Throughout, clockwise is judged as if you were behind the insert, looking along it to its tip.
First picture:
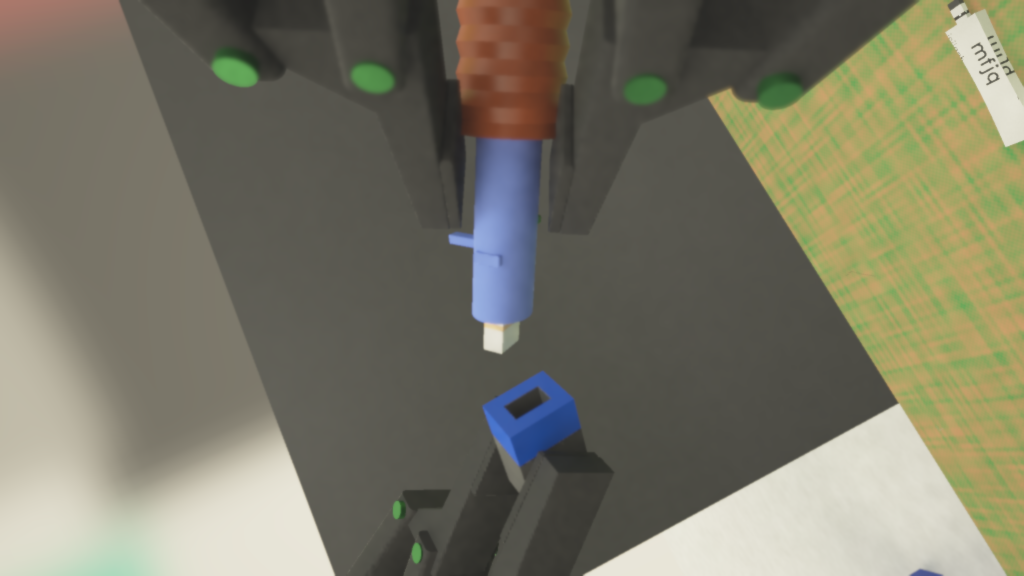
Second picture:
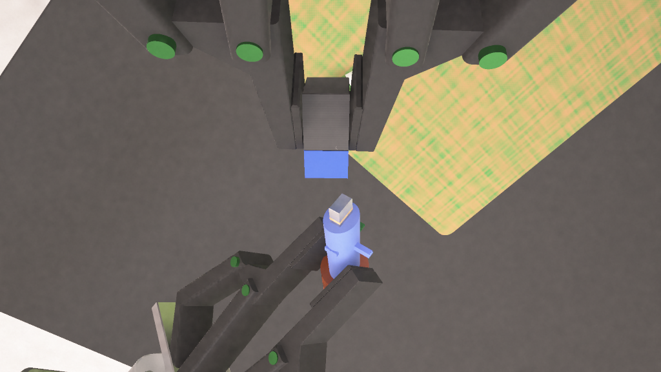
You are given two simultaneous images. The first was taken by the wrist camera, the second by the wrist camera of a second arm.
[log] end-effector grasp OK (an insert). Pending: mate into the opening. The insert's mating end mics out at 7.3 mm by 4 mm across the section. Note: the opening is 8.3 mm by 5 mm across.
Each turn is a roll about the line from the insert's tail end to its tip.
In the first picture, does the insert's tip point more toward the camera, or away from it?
away
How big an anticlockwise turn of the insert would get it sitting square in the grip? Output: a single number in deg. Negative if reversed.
26.5
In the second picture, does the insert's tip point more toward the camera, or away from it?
toward
